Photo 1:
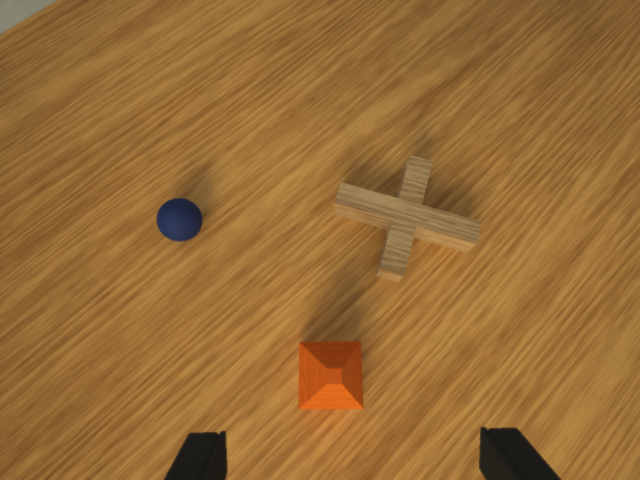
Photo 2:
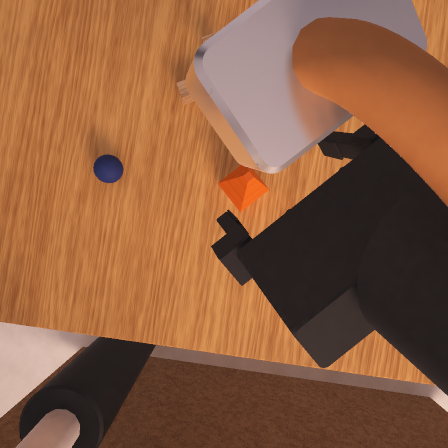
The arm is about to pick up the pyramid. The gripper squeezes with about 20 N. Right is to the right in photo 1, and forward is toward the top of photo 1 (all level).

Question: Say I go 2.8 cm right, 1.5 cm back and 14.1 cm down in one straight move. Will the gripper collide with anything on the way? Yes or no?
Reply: Yes
